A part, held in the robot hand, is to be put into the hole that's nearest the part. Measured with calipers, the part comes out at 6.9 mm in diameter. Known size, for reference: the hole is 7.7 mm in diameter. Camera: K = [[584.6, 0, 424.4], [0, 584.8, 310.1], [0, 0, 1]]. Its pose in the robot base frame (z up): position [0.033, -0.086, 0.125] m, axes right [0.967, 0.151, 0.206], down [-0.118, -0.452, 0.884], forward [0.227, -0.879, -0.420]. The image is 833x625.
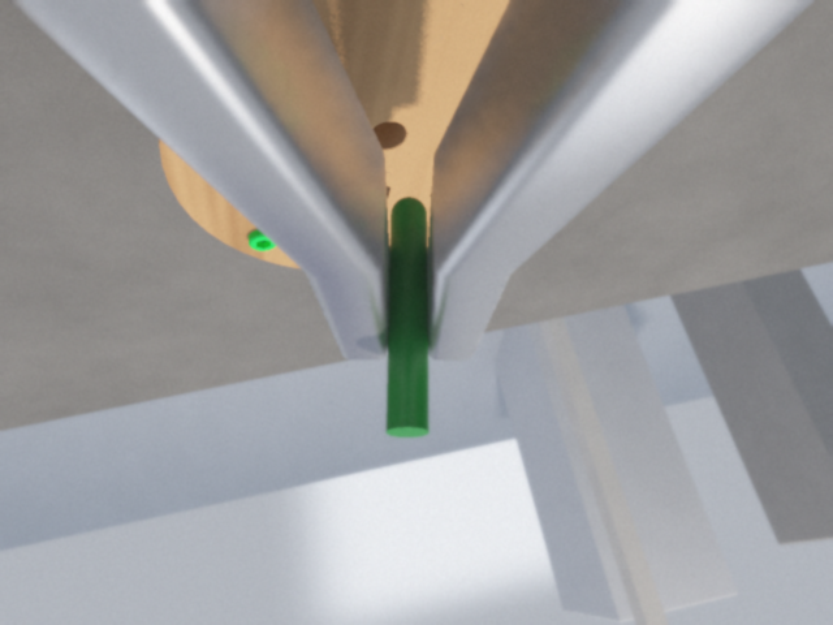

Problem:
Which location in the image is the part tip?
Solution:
[409, 200]

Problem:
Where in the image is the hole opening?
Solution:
[387, 136]

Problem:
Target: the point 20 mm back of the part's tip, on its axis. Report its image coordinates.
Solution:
[408, 294]

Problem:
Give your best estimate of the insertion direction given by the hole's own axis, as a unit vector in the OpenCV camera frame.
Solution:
[-0.21, -0.88, 0.42]

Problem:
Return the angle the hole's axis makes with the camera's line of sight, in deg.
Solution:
48

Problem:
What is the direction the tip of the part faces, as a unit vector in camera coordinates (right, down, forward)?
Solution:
[-0.01, -0.90, 0.43]

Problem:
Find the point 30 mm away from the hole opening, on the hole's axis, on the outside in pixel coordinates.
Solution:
[418, 263]

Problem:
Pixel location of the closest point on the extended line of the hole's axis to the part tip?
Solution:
[402, 199]

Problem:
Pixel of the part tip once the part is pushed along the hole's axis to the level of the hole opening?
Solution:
[393, 138]

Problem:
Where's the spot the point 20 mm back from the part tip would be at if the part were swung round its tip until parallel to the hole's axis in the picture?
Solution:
[431, 291]

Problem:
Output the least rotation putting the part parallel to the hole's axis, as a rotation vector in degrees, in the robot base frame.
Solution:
[-2, 11, 0]

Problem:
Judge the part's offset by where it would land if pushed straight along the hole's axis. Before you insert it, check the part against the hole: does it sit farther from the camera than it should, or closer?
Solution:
Farther

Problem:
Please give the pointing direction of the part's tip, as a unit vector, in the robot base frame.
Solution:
[0.20, 0.03, -0.98]

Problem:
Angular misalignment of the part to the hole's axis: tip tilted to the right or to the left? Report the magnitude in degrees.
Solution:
11° right

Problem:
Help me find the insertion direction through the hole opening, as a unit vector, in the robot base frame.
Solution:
[0.00, 0.00, -1.00]

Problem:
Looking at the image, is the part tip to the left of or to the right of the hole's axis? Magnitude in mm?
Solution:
1.1 mm right

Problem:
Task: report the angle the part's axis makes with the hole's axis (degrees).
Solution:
12
